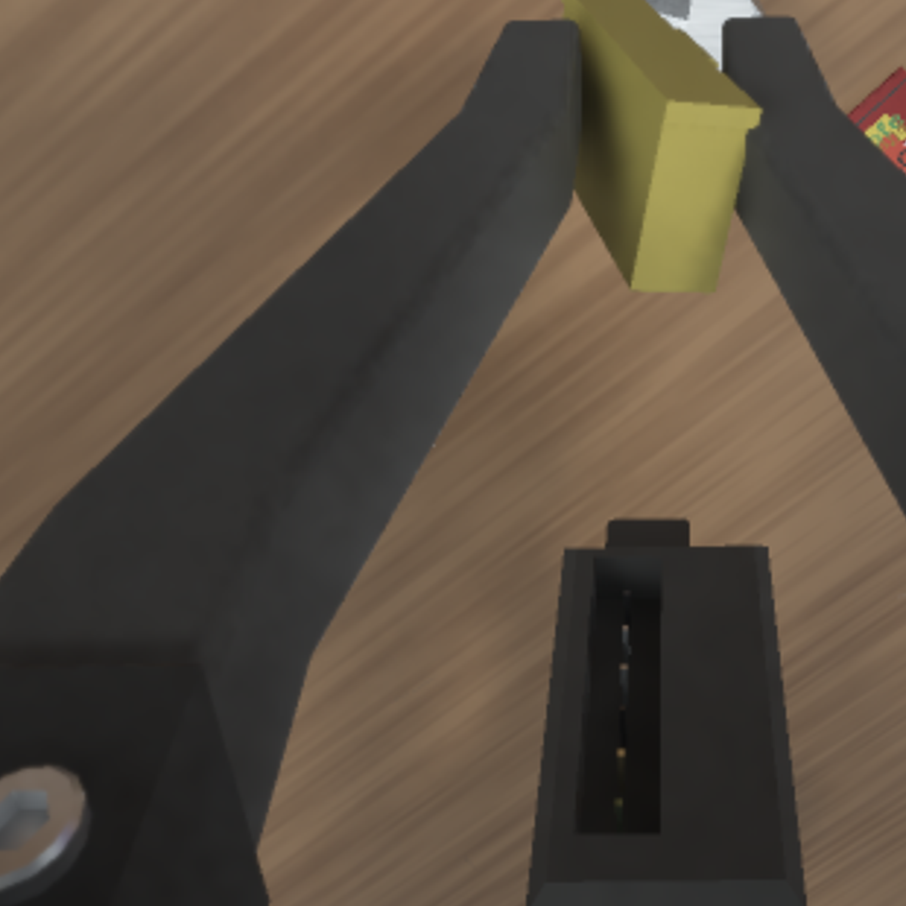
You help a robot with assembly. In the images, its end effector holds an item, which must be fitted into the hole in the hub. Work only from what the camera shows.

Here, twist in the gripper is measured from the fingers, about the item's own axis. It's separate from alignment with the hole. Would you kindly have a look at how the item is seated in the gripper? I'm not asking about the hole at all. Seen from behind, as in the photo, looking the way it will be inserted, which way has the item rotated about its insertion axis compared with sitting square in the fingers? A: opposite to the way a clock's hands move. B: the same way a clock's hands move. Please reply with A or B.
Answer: A
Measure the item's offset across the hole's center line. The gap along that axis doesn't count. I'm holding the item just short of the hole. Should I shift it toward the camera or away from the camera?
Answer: I should shift it toward the camera.
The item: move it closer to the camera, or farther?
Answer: Closer
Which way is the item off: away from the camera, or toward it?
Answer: away
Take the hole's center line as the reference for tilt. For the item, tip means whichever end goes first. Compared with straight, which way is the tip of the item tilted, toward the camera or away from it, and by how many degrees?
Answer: Toward the camera, 5°
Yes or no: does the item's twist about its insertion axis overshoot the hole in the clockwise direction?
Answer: No
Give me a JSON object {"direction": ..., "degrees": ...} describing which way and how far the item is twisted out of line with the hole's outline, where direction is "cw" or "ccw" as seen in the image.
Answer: {"direction": "ccw", "degrees": 17}
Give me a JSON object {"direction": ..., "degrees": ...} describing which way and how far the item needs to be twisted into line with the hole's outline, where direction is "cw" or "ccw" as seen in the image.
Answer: {"direction": "cw", "degrees": 17}
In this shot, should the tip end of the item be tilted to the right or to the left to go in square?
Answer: It should be tilted to the right.
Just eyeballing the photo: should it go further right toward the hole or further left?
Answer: It should go further left.
